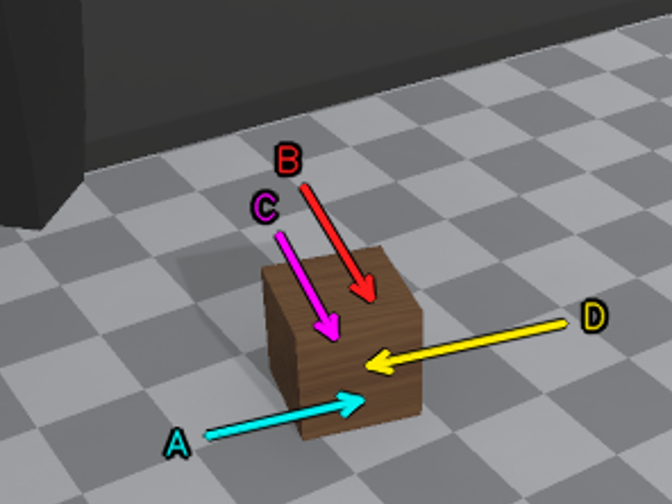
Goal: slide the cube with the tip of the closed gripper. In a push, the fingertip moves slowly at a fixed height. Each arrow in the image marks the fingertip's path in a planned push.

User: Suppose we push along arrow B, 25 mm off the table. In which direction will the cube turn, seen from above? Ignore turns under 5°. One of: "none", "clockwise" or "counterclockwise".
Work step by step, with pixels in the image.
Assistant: The push goes from (304, 187) to (370, 298).
In the image, it goes mostly down.
The center of mass is at (342, 342). Projected to the push's height, it's at (341, 314).
The push's line passes right of the center of mass.
Pushing down, right of the center of mass, turns it clockwise.
Answer: clockwise
